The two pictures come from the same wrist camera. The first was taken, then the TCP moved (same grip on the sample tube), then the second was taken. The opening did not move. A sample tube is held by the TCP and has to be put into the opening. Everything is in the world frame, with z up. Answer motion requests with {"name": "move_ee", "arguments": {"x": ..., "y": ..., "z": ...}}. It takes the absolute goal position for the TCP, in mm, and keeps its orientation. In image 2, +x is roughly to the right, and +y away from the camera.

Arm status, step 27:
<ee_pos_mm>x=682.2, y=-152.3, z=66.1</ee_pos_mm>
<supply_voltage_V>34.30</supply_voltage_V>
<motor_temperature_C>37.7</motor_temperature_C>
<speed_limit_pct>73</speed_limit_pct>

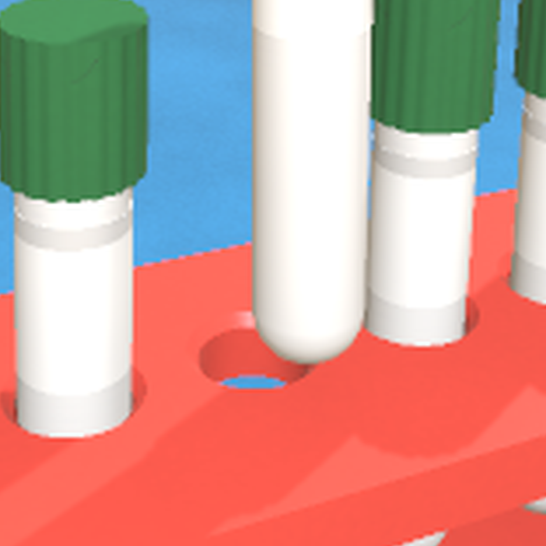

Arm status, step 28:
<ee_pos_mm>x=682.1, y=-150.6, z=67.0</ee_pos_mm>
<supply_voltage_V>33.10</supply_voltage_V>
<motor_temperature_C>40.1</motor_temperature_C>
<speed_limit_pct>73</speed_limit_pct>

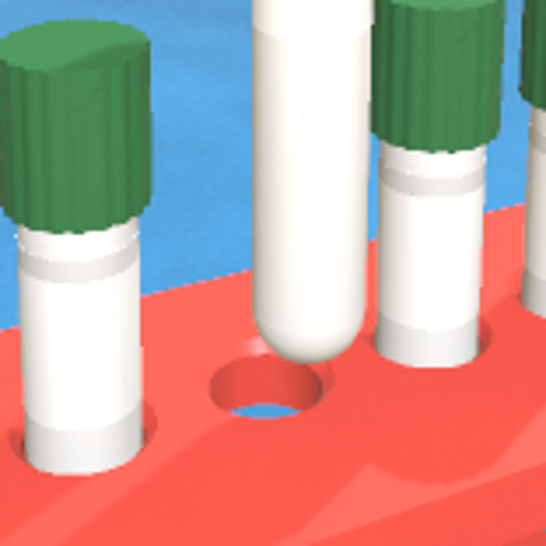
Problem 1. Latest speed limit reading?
73%
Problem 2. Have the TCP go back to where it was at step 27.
{"name": "move_ee", "arguments": {"x": 682.2, "y": -152.3, "z": 66.1}}
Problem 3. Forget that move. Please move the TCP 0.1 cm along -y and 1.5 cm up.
{"name": "move_ee", "arguments": {"x": 682.1, "y": -151.6, "z": 82.0}}
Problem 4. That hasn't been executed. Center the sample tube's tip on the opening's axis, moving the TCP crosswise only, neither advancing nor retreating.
{"name": "move_ee", "arguments": {"x": 678.6, "y": -146.7, "z": 67.0}}
